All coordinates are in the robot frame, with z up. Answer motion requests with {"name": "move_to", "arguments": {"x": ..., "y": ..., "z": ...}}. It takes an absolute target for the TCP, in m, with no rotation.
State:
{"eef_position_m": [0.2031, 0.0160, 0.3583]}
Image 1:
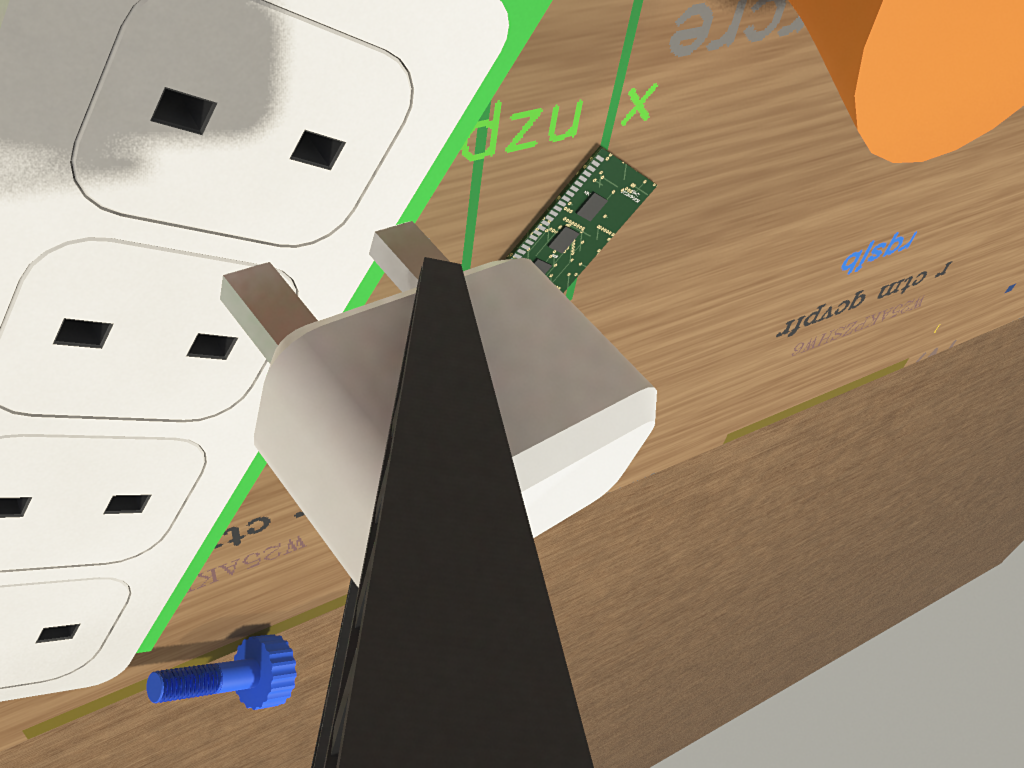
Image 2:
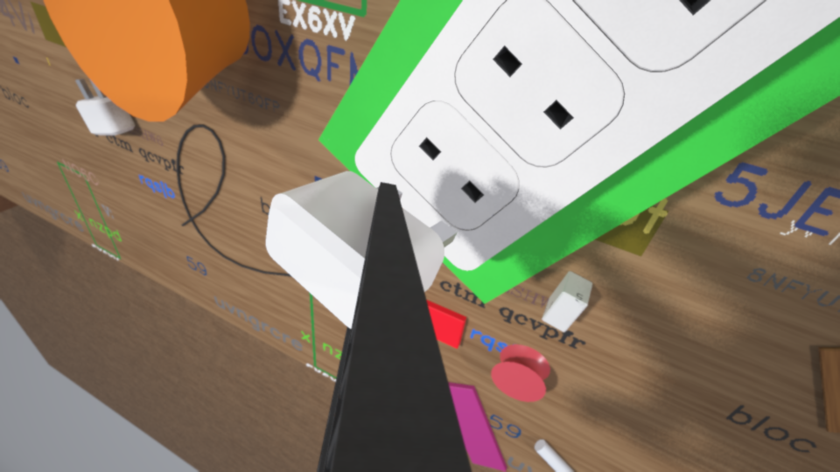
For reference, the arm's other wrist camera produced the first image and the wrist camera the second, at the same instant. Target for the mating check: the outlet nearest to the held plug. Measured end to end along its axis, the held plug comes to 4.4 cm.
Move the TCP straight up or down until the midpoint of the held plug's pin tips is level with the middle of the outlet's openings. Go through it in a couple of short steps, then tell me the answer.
Now at [0.2031, 0.0160, 0.3583]
Move by [0.0000, 0.0000, -0.0289]
x: 0.2031 + 0.0000 = 0.2031
y: 0.0160 + 0.0000 = 0.0160
z: 0.3583 - 0.0289 = 0.3294
Answer: {"name": "move_to", "arguments": {"x": 0.2031, "y": 0.0160, "z": 0.3294}}
